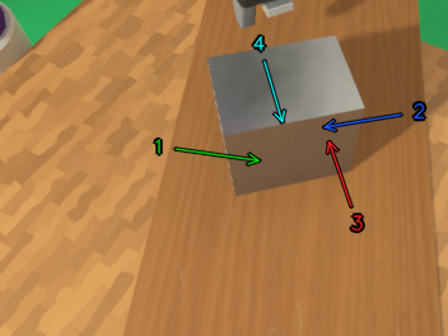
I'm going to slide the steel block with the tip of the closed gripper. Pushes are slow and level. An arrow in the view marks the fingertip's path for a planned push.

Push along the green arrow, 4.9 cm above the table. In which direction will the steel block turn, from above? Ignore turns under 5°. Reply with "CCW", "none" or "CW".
CCW

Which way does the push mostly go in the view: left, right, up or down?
right

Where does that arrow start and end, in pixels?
From (175, 148) to (258, 160)
